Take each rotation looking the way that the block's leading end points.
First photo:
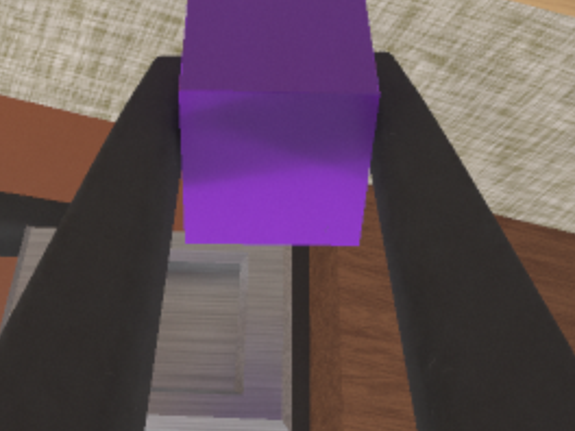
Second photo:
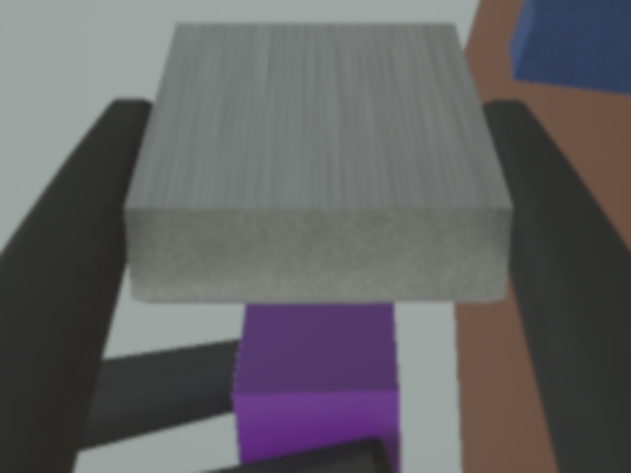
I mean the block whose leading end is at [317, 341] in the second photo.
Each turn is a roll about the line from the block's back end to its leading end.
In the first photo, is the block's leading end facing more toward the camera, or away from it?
away
